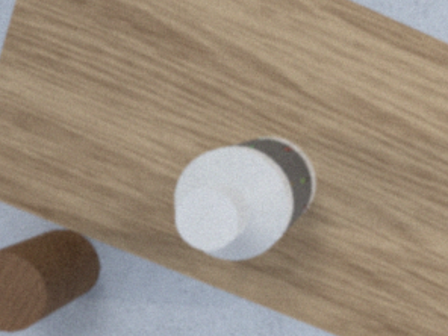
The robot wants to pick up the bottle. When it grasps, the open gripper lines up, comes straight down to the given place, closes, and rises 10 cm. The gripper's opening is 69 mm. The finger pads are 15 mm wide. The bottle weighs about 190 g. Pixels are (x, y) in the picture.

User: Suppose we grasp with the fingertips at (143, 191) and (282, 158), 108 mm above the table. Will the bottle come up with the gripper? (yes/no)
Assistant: no
